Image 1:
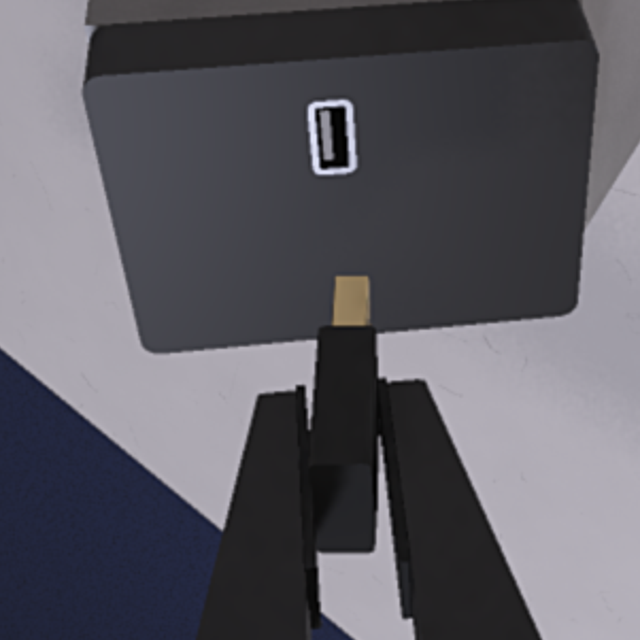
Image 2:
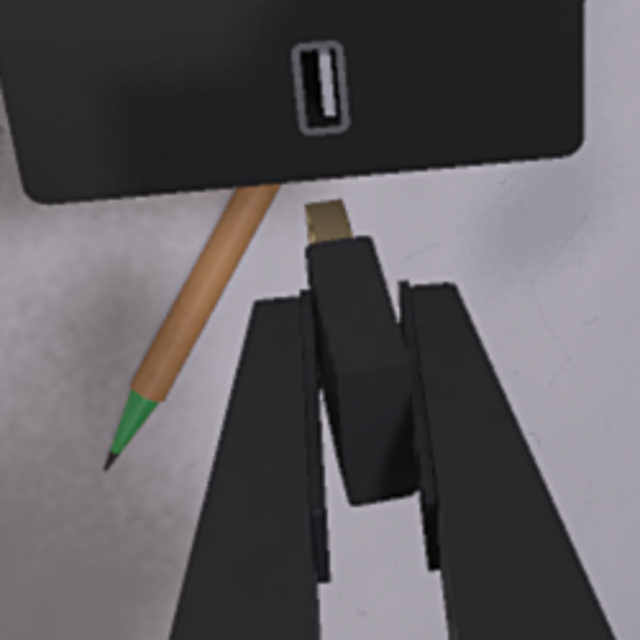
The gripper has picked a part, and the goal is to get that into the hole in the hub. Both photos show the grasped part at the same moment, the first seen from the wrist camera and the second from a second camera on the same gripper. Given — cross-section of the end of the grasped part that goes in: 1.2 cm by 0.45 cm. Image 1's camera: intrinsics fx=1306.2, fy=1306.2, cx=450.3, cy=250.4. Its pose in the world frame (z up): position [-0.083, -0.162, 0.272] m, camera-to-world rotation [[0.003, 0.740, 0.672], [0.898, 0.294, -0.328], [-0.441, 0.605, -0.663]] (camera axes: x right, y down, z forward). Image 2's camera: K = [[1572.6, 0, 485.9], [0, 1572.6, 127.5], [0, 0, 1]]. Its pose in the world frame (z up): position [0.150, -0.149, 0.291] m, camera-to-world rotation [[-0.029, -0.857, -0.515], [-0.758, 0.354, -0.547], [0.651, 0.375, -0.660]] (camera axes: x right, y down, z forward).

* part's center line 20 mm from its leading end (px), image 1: (347, 417)
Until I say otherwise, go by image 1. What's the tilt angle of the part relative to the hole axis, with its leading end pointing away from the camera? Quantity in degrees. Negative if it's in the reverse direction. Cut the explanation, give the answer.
0
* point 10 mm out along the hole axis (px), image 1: (336, 177)
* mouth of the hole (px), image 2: (320, 88)
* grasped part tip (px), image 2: (327, 242)
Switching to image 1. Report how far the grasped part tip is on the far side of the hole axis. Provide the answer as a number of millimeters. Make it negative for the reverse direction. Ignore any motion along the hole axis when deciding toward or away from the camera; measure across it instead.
1
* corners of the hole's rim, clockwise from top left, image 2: (298, 50), (335, 47), (342, 126), (306, 129)
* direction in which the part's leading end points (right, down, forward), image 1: [-0.02, -0.67, 0.74]
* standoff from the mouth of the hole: 38 mm
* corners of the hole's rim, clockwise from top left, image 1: (313, 107), (345, 104), (350, 167), (319, 170)
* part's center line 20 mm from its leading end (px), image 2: (355, 347)
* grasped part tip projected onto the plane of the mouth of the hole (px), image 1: (336, 140)
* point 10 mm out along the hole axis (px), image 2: (323, 125)
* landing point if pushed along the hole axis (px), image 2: (316, 85)
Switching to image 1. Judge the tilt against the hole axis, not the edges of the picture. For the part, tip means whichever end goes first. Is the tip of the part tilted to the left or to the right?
The tip is tilted to the right.
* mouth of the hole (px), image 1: (332, 138)
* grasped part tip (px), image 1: (353, 306)
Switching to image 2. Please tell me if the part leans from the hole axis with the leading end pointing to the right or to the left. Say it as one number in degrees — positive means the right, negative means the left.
-6
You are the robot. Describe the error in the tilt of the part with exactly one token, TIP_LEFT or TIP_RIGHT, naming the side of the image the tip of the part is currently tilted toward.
TIP_LEFT
